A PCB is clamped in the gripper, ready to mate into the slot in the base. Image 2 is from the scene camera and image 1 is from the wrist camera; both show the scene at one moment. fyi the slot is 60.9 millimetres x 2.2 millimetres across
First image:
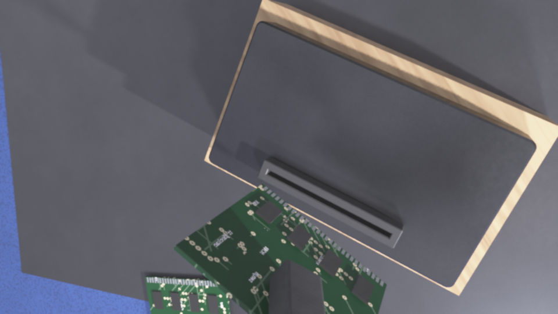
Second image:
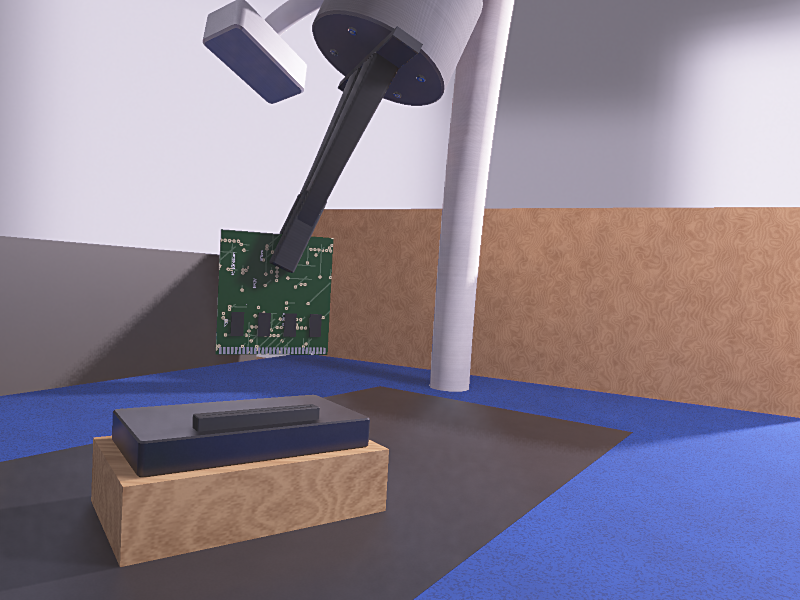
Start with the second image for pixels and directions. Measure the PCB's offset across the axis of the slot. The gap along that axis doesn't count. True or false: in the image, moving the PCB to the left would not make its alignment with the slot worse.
True

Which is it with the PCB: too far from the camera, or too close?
Too far from the camera, 2.2 mm.
